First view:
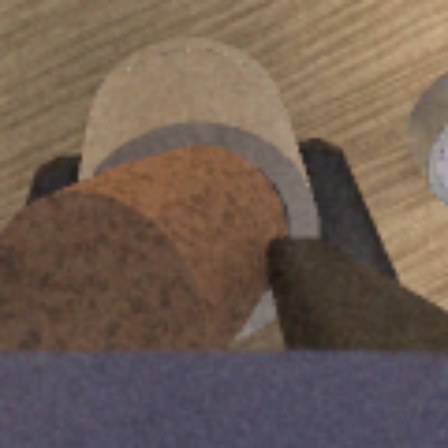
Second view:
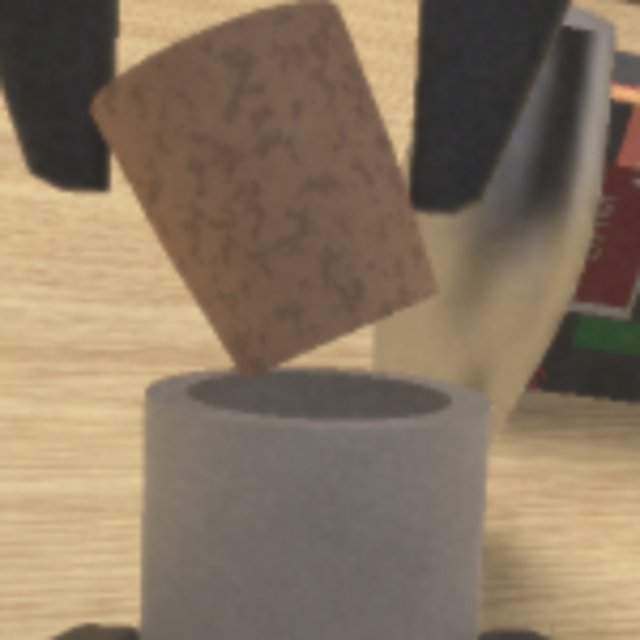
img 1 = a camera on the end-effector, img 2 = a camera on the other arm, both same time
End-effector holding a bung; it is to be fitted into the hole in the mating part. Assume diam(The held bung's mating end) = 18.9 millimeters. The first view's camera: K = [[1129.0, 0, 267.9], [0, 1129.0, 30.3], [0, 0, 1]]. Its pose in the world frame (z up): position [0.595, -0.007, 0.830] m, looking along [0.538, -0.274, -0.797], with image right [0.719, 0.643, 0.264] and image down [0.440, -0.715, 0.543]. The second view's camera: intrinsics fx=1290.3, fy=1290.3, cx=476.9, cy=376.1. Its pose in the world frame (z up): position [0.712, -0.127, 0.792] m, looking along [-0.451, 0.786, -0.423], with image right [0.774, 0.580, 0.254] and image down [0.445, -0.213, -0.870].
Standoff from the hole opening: 4.0 mm
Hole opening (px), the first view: (196, 238)
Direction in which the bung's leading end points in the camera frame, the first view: [0.37, -0.15, 0.92]
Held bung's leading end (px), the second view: (342, 336)
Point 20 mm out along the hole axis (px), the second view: (332, 119)
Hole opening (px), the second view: (321, 393)
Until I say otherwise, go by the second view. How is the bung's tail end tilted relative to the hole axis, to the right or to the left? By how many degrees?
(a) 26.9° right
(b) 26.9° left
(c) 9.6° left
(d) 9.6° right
b
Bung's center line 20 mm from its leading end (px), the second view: (231, 93)
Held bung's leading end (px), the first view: (210, 225)
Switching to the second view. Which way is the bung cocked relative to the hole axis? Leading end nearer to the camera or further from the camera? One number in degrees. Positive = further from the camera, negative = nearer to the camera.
-8.3
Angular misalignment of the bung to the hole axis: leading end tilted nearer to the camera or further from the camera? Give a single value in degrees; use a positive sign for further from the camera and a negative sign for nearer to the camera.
-8.3
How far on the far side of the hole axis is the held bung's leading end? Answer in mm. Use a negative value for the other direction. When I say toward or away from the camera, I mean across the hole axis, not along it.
3.3
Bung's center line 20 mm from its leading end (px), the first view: (108, 300)
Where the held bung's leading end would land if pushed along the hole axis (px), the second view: (340, 387)
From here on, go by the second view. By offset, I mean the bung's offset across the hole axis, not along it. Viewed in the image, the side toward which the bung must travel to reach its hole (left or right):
Left
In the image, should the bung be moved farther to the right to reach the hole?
No
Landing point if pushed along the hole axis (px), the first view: (208, 207)
